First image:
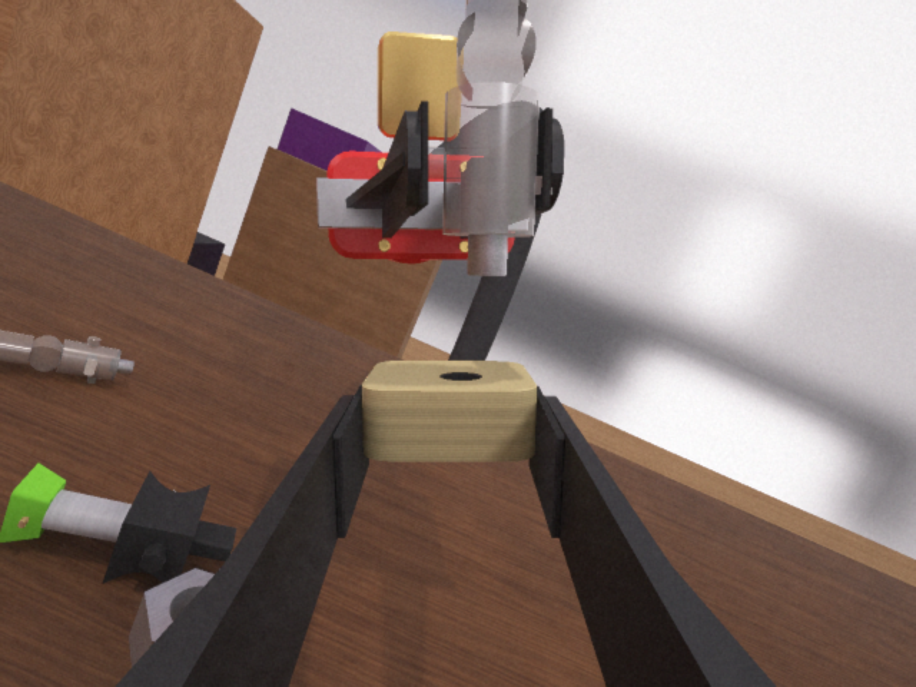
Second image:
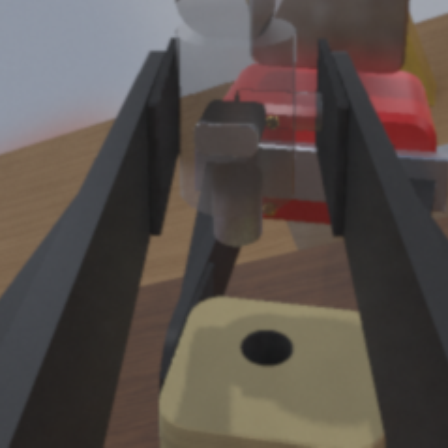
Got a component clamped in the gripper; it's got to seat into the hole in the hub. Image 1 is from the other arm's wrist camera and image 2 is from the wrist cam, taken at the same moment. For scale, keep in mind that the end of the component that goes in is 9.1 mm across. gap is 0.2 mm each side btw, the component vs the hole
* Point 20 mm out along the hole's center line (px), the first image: (461, 291)
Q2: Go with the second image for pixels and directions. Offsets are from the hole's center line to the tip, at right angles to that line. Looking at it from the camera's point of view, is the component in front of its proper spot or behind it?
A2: behind
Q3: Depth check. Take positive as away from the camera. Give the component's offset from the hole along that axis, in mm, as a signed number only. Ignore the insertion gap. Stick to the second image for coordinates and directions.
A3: +0.9
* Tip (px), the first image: (486, 275)
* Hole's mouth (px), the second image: (267, 347)
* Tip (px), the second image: (238, 233)
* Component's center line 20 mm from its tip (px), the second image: (236, 133)
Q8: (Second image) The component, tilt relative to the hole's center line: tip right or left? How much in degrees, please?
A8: 1 degree right
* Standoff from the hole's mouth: 23.8 mm
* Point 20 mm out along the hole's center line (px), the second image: (268, 254)
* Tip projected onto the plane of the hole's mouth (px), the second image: (237, 343)
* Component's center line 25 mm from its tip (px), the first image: (490, 163)
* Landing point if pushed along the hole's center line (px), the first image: (485, 376)
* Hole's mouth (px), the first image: (460, 376)
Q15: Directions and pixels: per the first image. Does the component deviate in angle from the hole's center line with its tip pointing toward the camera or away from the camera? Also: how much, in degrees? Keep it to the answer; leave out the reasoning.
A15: 0 degrees
